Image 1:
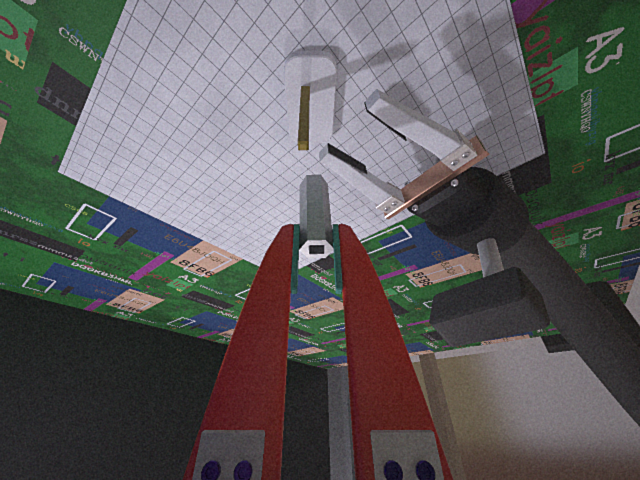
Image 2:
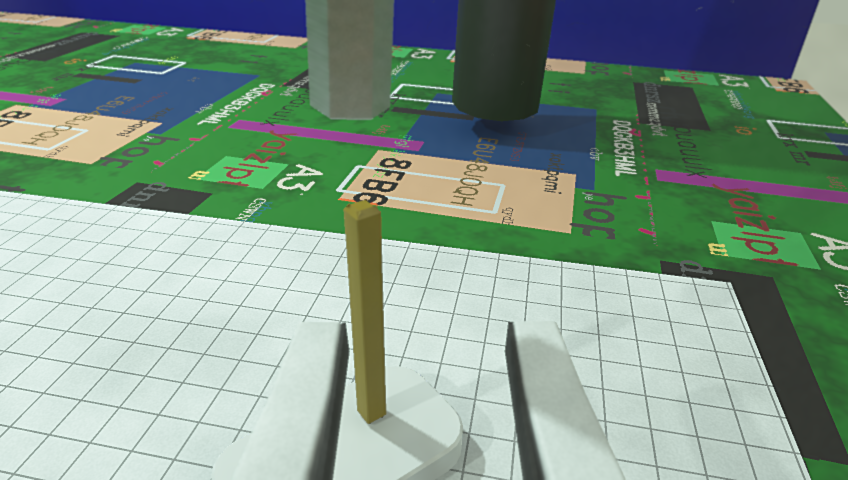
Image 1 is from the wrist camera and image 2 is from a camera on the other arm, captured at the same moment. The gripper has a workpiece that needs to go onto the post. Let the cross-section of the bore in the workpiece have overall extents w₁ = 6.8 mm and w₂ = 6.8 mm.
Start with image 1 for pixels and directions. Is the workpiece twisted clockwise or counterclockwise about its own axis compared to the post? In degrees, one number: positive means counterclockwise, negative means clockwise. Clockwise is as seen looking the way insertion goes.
1
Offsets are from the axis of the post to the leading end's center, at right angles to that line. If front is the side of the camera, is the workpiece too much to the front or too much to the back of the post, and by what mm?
Too much to the back, 4.8 mm.
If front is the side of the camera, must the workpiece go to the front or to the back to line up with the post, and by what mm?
To the front, 4.8 mm.
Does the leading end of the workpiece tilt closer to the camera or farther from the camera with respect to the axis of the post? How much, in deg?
farther, 2°
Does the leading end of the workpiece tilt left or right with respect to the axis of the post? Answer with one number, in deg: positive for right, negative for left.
-2
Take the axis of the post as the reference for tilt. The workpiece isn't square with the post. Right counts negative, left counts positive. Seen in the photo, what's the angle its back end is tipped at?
-2°
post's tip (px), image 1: (303,147)
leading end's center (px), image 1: (313,184)
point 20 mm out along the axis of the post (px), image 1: (302,170)
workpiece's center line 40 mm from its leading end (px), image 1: (316,244)
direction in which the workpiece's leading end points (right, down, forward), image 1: [-0.03, -0.78, 0.62]
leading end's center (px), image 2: (350,107)
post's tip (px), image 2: (362,205)
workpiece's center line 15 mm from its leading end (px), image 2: (350,23)
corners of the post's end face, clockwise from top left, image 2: (346,203), (365,197), (378,206), (357,213)
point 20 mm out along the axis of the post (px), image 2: (357,119)
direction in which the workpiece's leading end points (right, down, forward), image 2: [-0.07, 0.84, 0.54]
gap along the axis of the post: 2.53 cm
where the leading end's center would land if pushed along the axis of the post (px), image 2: (356,223)
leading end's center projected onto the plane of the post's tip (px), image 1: (313,154)
